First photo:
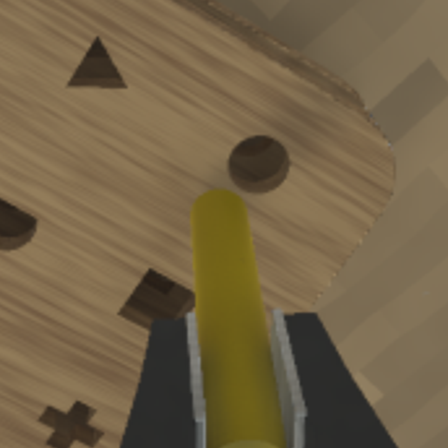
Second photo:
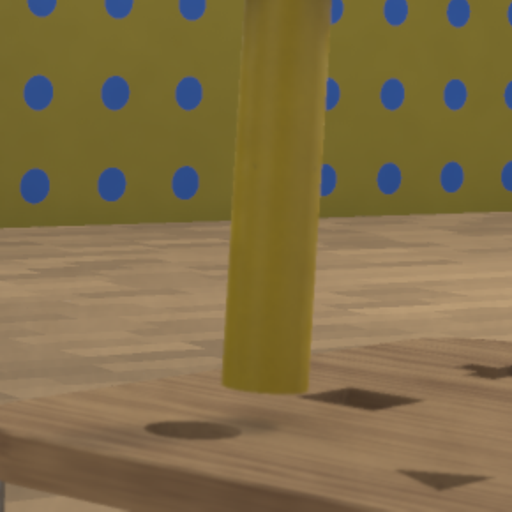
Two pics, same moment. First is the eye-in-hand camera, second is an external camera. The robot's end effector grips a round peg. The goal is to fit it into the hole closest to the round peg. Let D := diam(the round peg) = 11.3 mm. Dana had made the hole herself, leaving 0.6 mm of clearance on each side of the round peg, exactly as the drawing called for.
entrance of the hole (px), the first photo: [258, 165]
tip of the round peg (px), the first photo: [218, 215]
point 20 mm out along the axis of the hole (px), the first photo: [270, 205]
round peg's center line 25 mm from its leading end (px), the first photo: [225, 276]
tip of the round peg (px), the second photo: [264, 387]
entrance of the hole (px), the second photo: [193, 430]
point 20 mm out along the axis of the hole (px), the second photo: [199, 271]
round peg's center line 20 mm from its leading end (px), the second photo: [274, 232]
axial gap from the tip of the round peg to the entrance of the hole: 5 mm
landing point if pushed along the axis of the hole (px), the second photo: [263, 422]
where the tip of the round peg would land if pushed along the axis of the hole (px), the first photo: [217, 205]
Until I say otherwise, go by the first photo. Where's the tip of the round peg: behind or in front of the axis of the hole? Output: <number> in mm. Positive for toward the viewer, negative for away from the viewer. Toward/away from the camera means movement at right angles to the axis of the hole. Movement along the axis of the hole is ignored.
-7
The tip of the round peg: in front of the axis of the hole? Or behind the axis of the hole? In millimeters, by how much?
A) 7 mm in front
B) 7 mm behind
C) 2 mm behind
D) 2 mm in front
B
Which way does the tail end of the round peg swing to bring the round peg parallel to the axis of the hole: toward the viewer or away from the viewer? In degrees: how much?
1 deg toward
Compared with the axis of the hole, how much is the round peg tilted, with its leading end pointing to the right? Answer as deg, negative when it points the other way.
1
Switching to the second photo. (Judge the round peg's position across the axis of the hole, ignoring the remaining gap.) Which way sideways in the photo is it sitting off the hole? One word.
right
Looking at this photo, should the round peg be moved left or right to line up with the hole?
It should be moved left.
